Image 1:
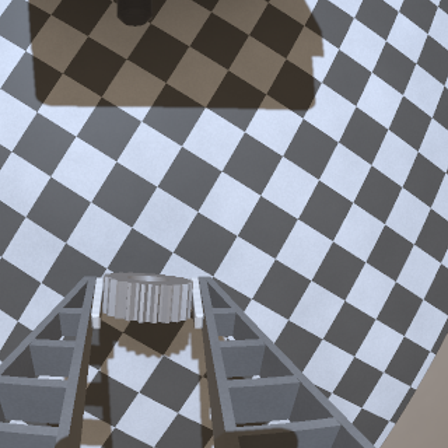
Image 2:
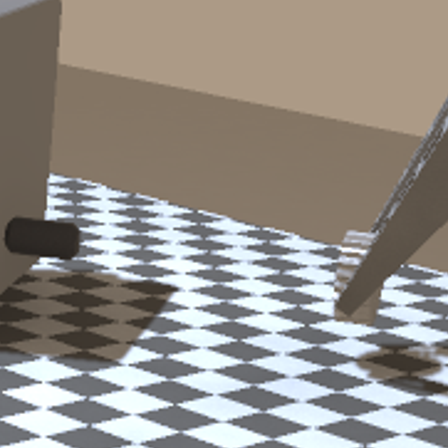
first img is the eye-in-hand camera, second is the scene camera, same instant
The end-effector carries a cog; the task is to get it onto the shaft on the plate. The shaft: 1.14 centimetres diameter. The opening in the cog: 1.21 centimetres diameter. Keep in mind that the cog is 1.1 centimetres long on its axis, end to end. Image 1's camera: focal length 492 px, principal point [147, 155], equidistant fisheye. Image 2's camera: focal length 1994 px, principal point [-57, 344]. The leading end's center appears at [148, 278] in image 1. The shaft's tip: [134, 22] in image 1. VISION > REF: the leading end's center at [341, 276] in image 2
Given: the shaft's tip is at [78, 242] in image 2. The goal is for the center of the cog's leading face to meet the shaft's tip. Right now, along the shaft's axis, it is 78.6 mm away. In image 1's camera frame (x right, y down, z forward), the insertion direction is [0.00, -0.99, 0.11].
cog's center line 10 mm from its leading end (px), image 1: [146, 311]
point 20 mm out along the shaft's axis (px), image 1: [134, 83]
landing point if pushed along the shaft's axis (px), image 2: [81, 244]
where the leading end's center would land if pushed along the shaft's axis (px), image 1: [148, 23]
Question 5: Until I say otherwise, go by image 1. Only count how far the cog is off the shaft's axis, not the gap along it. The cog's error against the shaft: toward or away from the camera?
Away
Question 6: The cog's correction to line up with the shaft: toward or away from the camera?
Toward
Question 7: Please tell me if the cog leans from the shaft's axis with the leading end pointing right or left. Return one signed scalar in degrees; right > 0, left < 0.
+4
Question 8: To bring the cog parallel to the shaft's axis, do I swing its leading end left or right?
left
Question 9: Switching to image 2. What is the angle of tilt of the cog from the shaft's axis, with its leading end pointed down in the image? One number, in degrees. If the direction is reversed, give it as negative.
-1
